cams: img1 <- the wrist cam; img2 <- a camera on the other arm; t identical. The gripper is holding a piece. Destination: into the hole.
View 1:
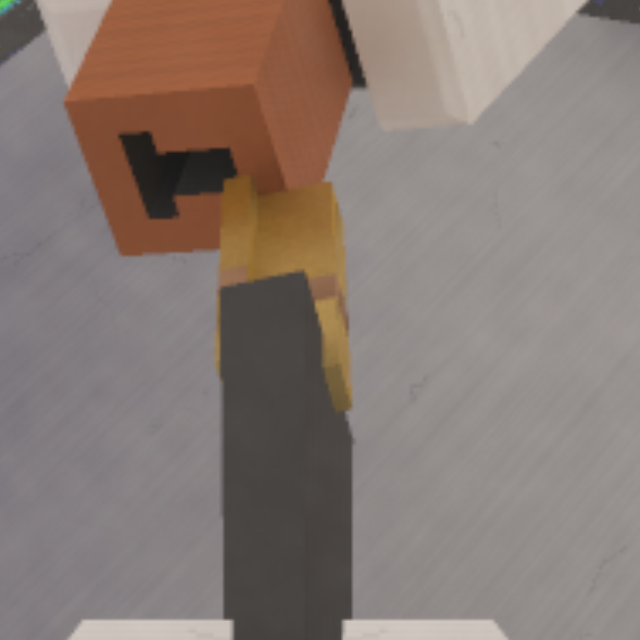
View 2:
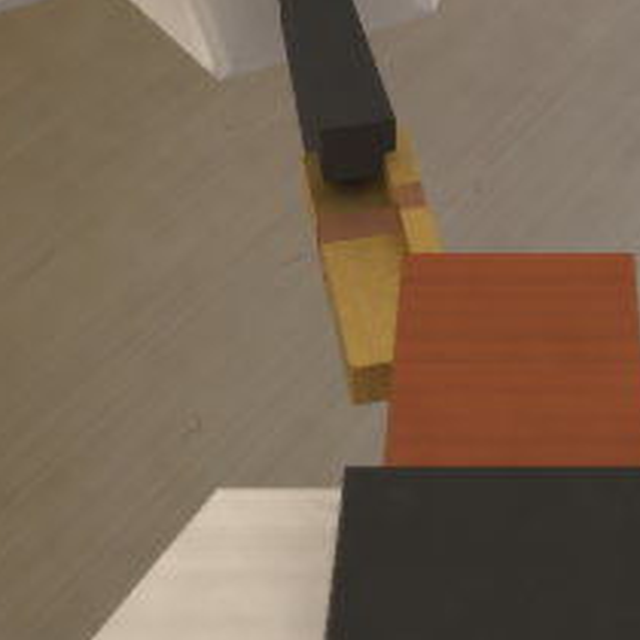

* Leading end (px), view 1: [286, 210]
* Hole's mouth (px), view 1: [184, 173]
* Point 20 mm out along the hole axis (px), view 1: [93, 412]
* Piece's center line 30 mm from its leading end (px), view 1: [288, 547]
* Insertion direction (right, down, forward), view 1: [0.21, -0.51, 0.84]
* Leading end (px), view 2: [407, 378]
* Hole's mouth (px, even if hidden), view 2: [518, 348]
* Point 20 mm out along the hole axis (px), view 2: [518, 145]
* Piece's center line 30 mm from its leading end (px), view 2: [325, 60]
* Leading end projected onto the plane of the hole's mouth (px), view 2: [407, 389]
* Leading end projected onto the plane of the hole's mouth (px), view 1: [290, 200]
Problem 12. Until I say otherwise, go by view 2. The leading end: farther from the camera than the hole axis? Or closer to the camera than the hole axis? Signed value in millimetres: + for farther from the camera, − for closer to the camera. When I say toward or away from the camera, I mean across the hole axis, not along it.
3
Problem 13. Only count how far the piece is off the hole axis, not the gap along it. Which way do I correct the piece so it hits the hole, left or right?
right
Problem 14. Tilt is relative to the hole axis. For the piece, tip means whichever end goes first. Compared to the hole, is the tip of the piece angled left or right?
Right.
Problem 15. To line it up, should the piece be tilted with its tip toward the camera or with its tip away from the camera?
Tilt it 5.4° with its tip toward the camera.
